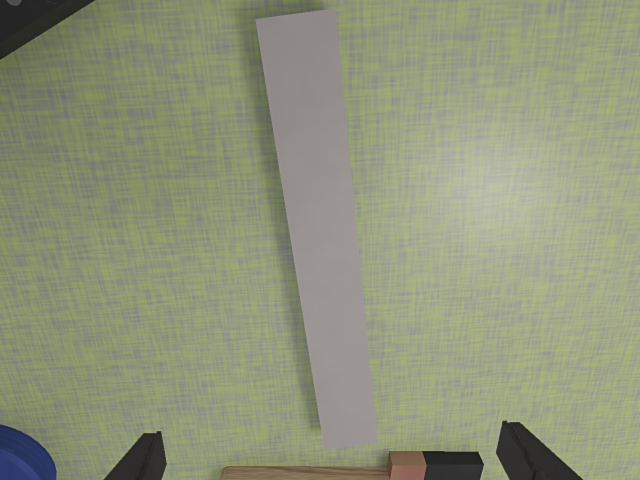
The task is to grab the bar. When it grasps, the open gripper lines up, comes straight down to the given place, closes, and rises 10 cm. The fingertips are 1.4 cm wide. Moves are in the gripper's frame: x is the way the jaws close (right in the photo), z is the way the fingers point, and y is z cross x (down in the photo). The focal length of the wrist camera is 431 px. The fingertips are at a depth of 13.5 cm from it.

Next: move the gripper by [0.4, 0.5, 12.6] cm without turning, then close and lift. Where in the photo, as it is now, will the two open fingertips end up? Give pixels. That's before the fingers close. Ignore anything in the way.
[235, 277] and [413, 274]

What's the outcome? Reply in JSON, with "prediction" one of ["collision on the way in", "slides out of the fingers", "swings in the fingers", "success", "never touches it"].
{"prediction": "never touches it"}

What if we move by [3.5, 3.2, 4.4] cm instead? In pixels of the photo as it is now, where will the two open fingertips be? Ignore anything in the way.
[284, 417] and [521, 410]

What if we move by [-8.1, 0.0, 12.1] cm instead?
[78, 275] and [267, 272]

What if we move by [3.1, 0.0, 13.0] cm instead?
[282, 265] and [457, 263]

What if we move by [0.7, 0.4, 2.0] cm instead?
[202, 408] and [492, 400]

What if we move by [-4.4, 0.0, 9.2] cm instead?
[128, 299] and [337, 296]
